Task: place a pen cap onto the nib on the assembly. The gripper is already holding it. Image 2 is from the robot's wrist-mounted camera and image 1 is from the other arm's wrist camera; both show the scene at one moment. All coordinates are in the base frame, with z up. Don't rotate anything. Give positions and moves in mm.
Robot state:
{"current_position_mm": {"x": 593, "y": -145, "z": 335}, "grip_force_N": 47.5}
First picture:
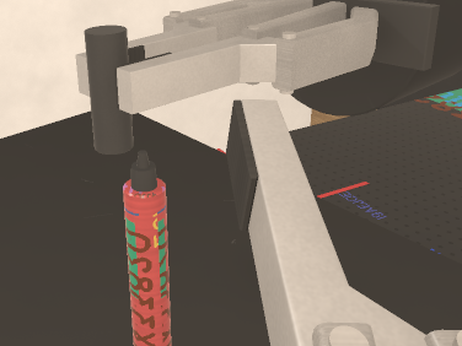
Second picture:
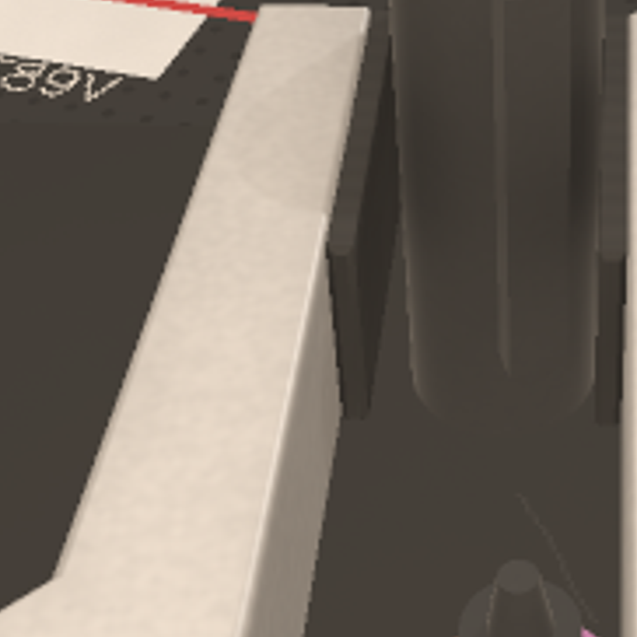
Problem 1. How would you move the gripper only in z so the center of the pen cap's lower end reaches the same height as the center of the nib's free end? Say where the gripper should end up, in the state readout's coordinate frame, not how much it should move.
{"x": 593, "y": -145, "z": 328}
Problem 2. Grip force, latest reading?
47.5 N
